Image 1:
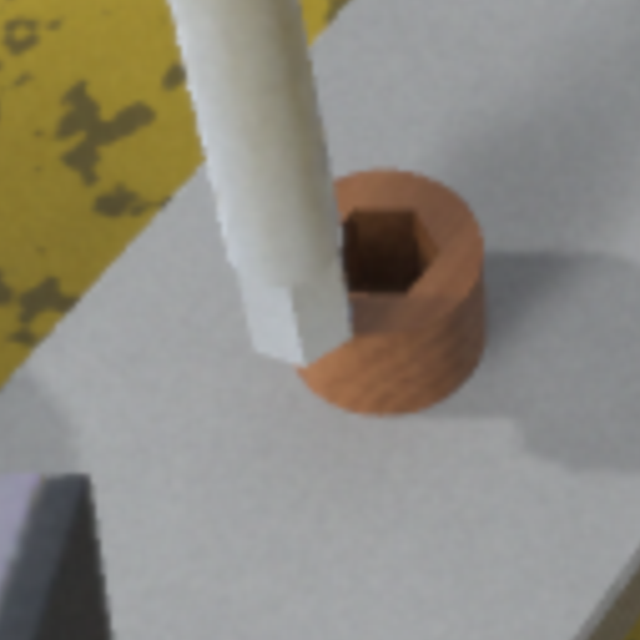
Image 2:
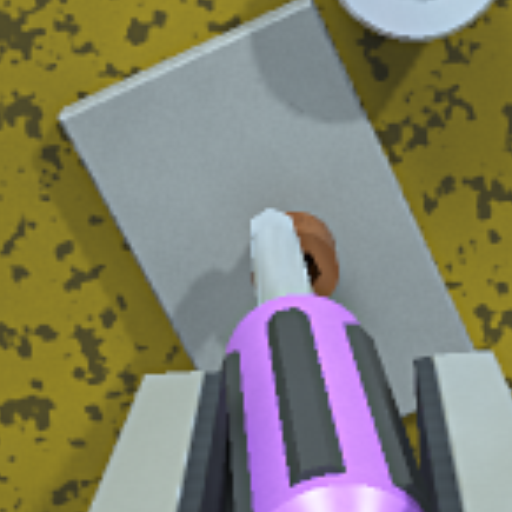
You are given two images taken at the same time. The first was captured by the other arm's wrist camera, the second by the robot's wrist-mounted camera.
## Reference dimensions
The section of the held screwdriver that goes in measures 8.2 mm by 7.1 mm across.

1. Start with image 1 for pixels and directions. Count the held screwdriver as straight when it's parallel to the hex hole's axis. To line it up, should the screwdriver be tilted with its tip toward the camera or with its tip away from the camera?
Tilt it 2° with its tip away from the camera.

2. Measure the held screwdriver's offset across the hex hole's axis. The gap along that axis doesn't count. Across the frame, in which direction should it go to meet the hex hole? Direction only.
right

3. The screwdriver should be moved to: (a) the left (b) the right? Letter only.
b

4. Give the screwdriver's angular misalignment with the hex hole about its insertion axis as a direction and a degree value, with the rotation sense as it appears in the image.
clockwise 20 deg

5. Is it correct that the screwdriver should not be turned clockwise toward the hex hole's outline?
Yes

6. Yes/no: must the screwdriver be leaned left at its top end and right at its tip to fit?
no

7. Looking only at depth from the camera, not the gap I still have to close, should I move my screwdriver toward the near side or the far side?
Toward the far side.

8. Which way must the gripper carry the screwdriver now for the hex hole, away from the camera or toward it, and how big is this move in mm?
Away from the camera, 7.5 mm.

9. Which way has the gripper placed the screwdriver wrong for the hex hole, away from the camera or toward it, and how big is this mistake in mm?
Toward the camera, 7.5 mm.
